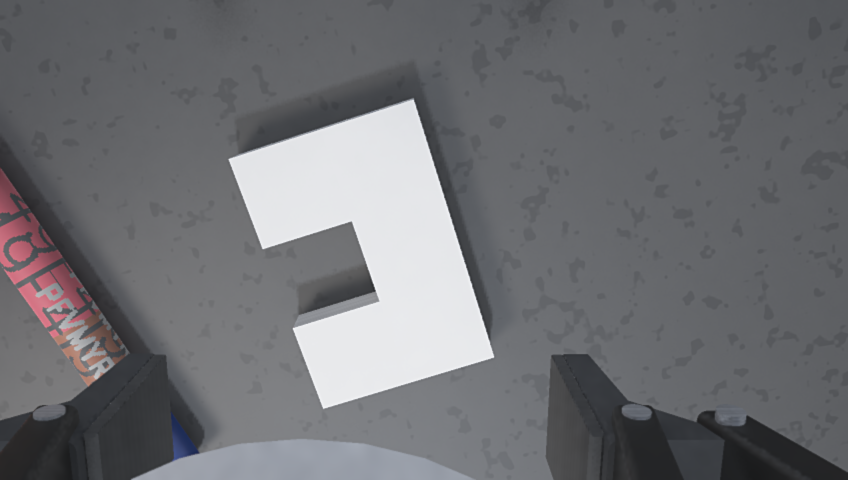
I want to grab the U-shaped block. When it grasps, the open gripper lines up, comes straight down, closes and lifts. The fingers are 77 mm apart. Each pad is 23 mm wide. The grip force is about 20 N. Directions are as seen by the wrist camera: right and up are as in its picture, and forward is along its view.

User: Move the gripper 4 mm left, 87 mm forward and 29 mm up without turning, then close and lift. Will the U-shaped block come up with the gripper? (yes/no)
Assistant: yes

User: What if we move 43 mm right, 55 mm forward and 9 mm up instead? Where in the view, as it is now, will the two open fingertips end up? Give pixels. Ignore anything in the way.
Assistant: [392, 329] and [665, 330]

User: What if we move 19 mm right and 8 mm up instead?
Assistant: [266, 365] and [642, 366]

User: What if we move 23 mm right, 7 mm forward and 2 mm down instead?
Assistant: [291, 406] and [649, 406]

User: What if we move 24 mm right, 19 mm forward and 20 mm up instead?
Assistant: [305, 301] and [638, 302]
